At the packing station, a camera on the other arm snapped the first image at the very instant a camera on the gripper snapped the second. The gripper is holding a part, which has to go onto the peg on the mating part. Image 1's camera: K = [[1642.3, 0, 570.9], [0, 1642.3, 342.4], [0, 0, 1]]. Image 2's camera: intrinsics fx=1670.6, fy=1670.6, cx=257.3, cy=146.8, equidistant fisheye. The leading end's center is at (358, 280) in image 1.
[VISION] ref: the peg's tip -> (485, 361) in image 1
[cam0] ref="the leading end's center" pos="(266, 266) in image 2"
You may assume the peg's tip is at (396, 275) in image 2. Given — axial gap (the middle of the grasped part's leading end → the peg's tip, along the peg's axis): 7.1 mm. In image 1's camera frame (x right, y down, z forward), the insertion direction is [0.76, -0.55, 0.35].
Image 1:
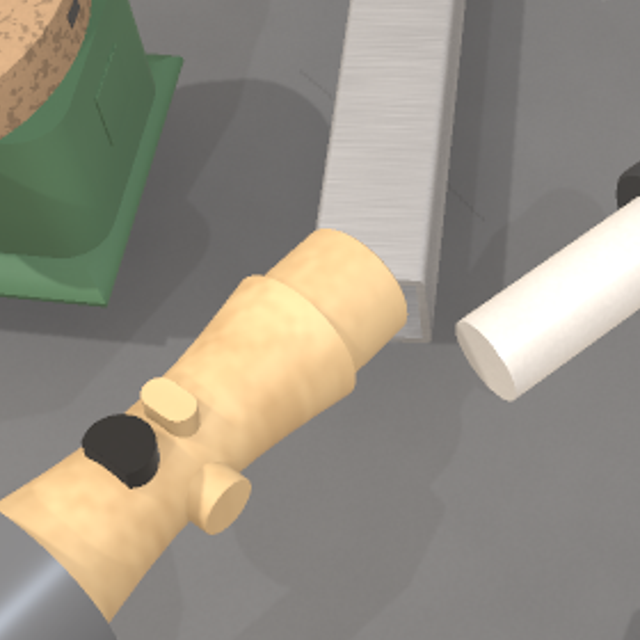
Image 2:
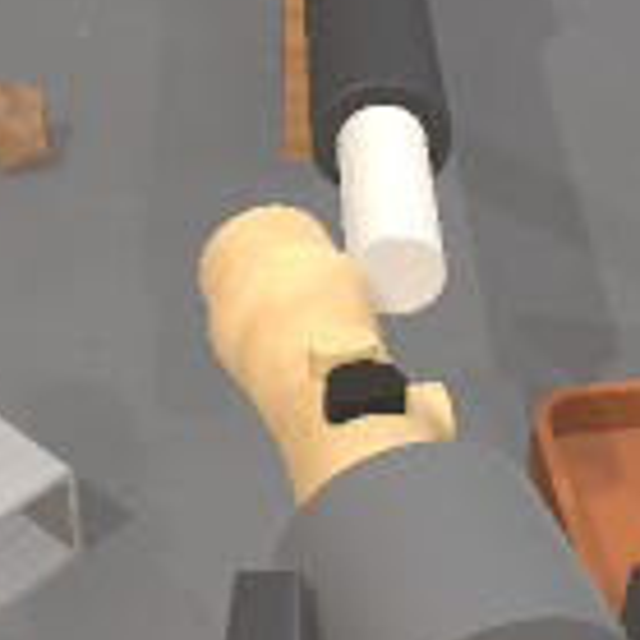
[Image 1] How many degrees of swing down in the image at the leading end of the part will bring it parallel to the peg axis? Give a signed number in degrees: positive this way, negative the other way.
+9
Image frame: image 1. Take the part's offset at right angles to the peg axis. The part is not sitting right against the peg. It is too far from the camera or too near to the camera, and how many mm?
Too far from the camera, by 1.8 mm.
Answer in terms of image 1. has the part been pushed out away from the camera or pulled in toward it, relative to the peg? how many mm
pushed out away from the camera, 1.8 mm
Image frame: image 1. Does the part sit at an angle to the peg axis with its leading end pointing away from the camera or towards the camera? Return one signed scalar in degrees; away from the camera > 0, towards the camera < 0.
+13
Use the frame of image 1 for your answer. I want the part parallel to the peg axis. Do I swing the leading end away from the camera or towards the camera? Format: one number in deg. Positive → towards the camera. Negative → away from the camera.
+13
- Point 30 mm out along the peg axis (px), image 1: (291, 498)
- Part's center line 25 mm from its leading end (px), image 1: (220, 407)
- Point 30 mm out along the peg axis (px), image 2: (414, 441)
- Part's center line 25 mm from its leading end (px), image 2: (323, 381)
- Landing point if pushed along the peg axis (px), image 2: (266, 230)
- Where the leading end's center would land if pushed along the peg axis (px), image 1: (403, 250)
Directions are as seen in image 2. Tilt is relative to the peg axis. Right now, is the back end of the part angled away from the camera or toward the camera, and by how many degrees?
Toward the camera, 6 degrees
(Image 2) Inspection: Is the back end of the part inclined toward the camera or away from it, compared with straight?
The back end is inclined 6° toward the camera.
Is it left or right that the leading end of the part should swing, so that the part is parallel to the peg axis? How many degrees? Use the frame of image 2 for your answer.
Right, 14°
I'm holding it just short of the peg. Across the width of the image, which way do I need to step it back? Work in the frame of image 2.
To the right.
